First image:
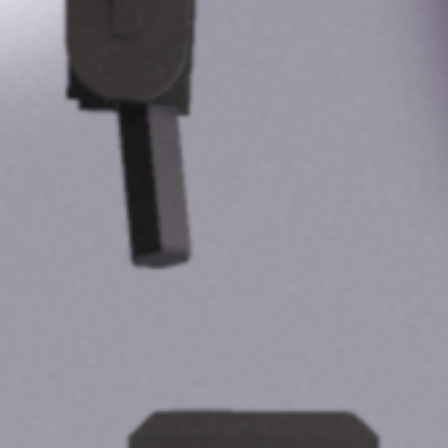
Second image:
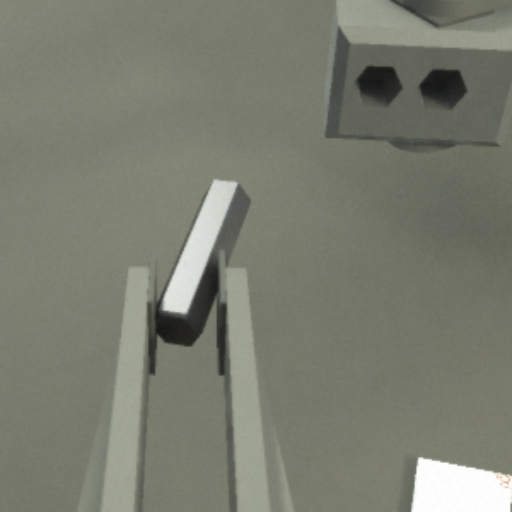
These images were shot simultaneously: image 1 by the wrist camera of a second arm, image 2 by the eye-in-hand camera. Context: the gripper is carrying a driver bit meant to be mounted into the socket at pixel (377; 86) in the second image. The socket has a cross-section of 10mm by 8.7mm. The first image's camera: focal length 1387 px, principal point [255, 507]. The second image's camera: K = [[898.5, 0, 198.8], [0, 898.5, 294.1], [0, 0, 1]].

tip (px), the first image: [161, 260]
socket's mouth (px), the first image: [263, 410]
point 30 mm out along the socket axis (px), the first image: [263, 150]
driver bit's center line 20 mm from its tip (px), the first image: [147, 120]
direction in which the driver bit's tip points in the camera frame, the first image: [0.10, 0.99, -0.12]
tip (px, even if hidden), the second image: [228, 196]
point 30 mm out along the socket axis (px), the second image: [389, 171]
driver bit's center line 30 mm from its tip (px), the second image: [183, 309]
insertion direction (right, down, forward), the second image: [0.08, -0.65, 0.75]
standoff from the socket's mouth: 2.02 cm
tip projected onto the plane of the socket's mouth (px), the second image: [233, 140]
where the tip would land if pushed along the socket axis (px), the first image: [161, 409]
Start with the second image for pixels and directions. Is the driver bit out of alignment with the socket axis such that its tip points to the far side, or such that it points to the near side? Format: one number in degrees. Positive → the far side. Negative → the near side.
-5
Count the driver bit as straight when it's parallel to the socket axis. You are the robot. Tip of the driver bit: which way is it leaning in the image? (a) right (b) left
a
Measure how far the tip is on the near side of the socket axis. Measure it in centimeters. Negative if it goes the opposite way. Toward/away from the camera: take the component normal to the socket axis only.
-1.09
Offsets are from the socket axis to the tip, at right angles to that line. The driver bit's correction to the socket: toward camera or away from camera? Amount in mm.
Toward camera, 10.9 mm.
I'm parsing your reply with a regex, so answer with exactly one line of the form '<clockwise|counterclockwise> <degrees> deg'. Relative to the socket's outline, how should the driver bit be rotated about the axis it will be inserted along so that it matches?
clockwise 5 deg
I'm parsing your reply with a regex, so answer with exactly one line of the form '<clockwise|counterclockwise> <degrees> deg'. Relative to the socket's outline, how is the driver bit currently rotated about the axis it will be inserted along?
counterclockwise 5 deg
